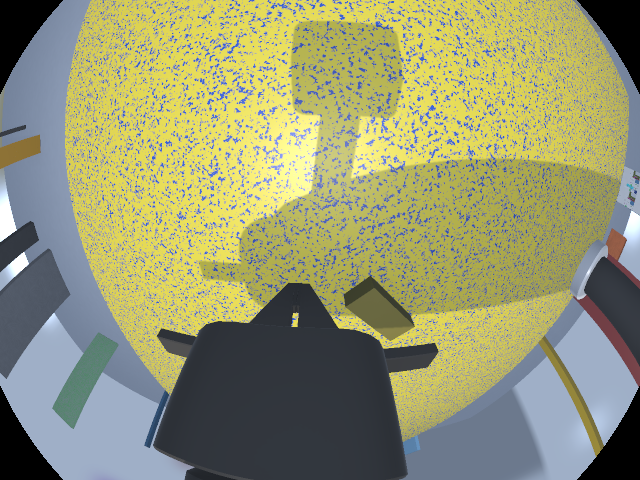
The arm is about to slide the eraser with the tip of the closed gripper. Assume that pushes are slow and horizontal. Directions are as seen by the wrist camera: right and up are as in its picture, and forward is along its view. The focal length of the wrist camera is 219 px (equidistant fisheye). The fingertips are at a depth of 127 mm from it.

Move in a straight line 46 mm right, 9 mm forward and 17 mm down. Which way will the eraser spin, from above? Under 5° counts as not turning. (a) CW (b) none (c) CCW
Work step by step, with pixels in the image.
The push goes from (299, 286) to (371, 307).
In the image, it goes mostly right.
The center of mass is at (381, 312).
The push's line passes through the center of mass.
Pushing right, through the center of mass, slides it with almost no turn.
Answer: b
